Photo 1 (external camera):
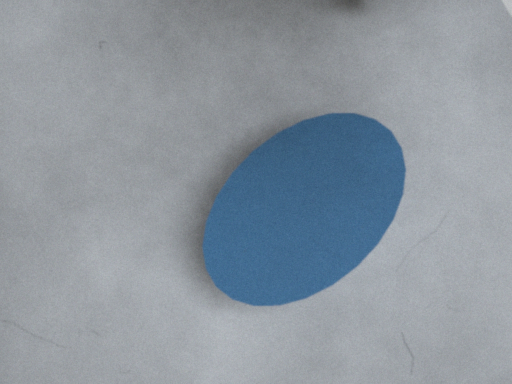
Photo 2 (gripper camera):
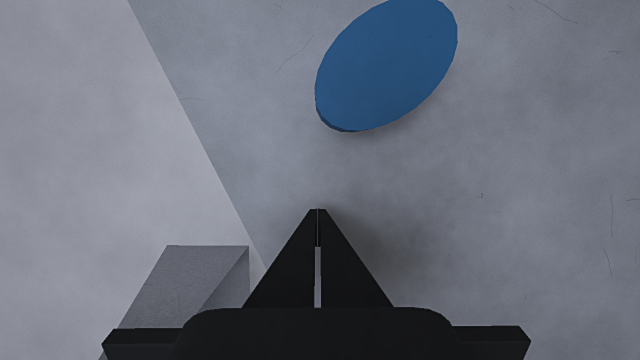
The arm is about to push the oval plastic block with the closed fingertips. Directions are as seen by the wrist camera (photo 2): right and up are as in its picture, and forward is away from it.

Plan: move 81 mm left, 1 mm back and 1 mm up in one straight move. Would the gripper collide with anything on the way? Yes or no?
No
